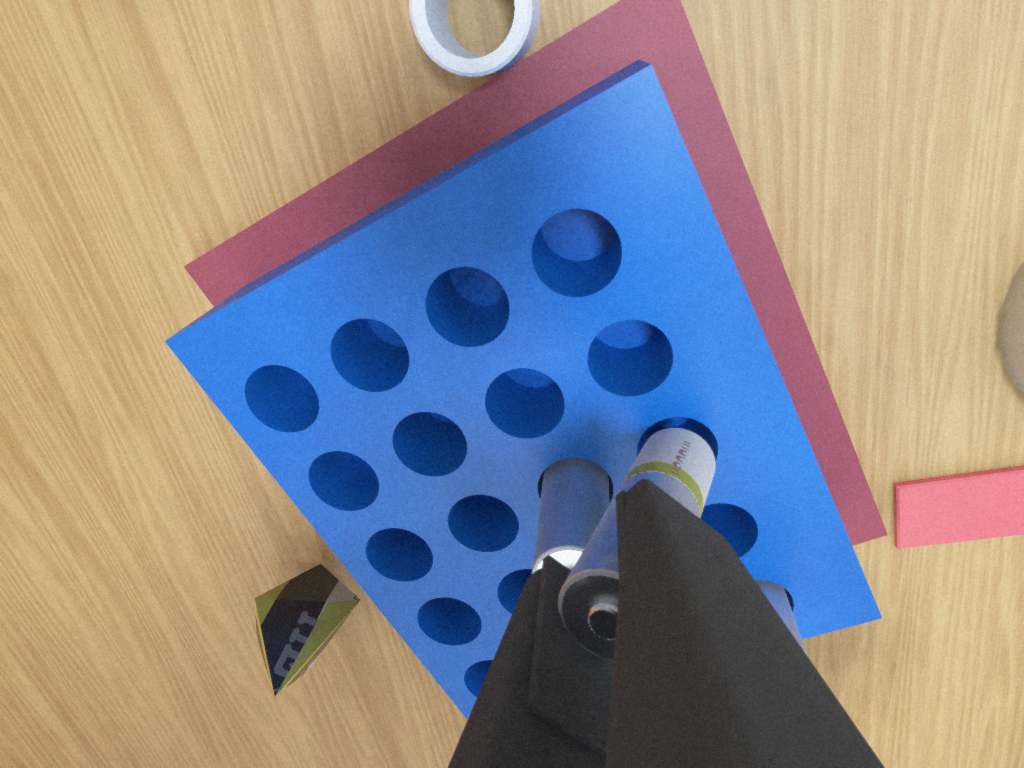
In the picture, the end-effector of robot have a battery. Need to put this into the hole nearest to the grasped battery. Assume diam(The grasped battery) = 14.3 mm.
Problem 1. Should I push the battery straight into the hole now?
No. Tilt the battery's back end 14.6° right and 11.3° away from the camera, pivoting on its tip. Move the battery 1 mm away from the camera. Then slide it straight in.
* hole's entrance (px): (677, 451)
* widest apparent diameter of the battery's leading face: 76 px
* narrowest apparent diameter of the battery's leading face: 65 px
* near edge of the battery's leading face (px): (673, 427)
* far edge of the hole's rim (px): (683, 483)
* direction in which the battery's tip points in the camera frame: [0.40, -0.31, 0.86]
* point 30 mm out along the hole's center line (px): (696, 550)
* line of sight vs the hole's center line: 33.1°
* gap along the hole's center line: 6 mm
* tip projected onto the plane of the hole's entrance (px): (674, 445)
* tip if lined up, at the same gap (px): (680, 467)
